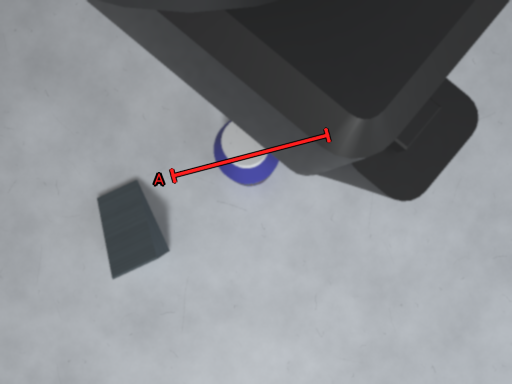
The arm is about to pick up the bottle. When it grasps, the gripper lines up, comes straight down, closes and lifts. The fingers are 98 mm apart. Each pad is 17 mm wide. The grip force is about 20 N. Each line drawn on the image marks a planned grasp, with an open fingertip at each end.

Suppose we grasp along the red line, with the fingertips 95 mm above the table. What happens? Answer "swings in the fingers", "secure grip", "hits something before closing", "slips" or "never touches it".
secure grip
